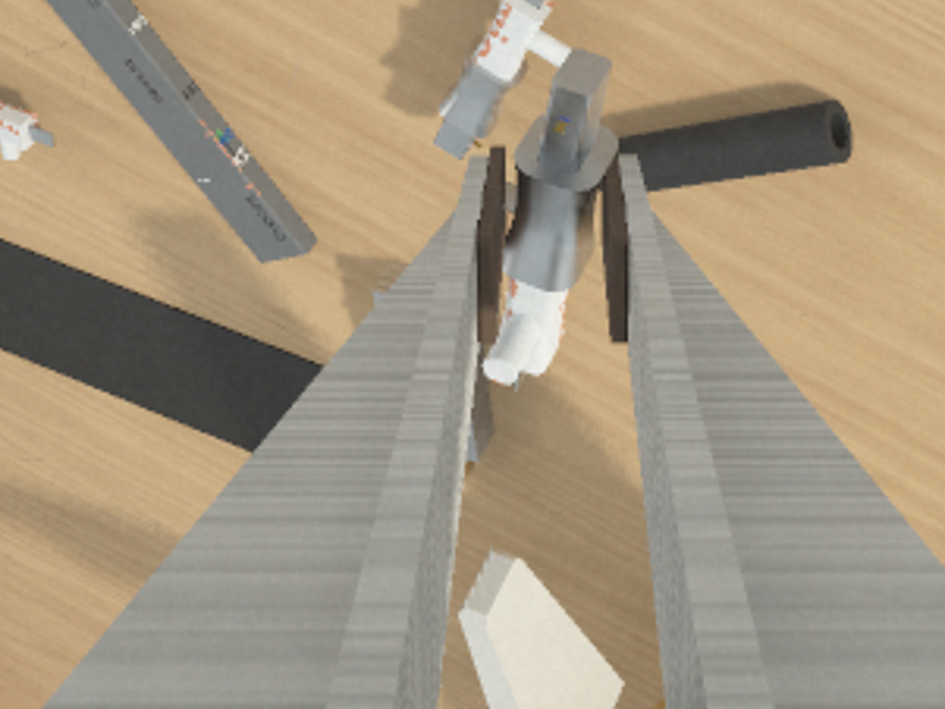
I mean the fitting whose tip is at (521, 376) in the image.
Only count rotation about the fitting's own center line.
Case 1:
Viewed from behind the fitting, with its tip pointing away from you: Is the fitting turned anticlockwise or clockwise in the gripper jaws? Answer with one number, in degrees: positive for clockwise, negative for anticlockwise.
21

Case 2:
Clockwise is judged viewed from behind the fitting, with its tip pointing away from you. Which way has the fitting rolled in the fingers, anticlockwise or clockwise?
clockwise

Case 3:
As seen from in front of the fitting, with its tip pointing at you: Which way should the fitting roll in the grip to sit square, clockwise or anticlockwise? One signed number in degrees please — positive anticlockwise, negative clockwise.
-21

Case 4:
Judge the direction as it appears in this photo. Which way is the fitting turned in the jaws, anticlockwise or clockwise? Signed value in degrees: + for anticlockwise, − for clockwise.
-21
